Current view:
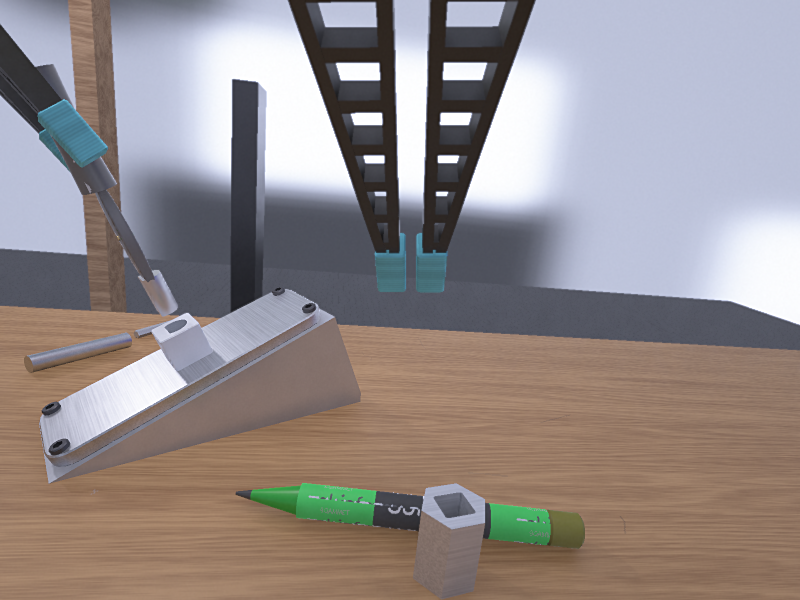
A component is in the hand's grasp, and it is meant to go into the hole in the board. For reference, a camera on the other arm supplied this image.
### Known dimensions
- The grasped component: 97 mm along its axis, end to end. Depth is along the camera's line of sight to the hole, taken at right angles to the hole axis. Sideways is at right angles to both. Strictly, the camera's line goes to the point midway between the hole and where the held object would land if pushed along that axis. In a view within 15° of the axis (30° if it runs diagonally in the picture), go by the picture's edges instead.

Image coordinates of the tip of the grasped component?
(166, 311)

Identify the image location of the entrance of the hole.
(174, 326)

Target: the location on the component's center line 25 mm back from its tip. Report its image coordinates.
(138, 259)

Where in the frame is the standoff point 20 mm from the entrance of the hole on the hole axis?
(152, 286)

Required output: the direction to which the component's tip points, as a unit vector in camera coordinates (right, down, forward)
[0.22, 0.85, 0.49]

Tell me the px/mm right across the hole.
2.5

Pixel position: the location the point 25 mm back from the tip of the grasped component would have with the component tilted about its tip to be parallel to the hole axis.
(138, 259)

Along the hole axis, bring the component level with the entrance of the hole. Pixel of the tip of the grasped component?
(173, 323)

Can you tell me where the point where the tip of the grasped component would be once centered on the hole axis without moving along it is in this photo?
(167, 314)

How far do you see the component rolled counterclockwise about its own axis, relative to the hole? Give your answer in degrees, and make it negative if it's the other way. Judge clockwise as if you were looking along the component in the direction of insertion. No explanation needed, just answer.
0

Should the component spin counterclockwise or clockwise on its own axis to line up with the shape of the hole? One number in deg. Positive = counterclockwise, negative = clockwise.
0

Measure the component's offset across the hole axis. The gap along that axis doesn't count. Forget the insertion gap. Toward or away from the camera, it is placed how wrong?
Too far away from the camera

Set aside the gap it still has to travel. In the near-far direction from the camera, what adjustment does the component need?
Move it nearer the camera.
